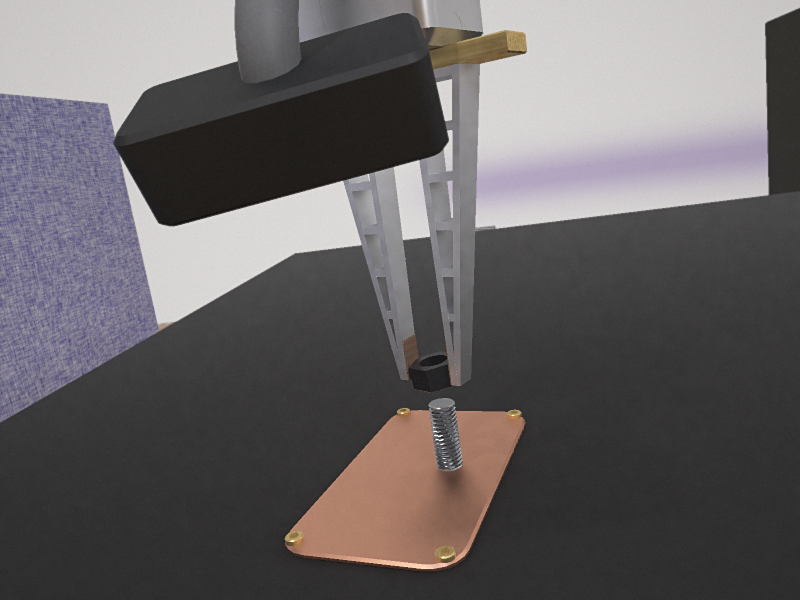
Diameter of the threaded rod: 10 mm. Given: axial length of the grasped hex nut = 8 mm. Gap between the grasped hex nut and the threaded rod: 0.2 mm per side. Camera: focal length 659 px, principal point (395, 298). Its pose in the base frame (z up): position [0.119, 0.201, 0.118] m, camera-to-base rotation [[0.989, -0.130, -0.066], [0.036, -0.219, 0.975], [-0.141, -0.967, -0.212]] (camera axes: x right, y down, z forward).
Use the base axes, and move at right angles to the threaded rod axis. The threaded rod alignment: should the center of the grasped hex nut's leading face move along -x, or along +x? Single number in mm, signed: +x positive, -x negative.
0.0
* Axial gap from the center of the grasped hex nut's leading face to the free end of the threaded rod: 8.0 mm
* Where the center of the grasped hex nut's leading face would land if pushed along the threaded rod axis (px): (441, 402)
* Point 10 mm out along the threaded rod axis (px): (438, 377)
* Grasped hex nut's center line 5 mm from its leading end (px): (435, 369)
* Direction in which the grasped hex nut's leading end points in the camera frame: [0.25, 0.94, 0.22]
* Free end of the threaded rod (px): (441, 402)
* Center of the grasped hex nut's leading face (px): (438, 382)
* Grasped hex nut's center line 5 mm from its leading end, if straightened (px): (436, 369)

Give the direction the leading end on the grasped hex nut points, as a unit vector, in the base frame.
[0.11, 0.02, -0.99]
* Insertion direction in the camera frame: [0.14, 0.97, 0.21]

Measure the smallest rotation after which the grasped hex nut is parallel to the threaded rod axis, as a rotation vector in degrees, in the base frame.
[-1, 6, 0]

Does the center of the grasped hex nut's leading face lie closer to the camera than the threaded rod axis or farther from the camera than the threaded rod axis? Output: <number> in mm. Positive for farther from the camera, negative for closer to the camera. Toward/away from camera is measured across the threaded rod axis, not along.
0.0

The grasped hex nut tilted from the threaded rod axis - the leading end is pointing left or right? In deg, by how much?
6° right

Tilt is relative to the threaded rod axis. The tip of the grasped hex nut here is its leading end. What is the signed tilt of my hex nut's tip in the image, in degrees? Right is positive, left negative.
6°
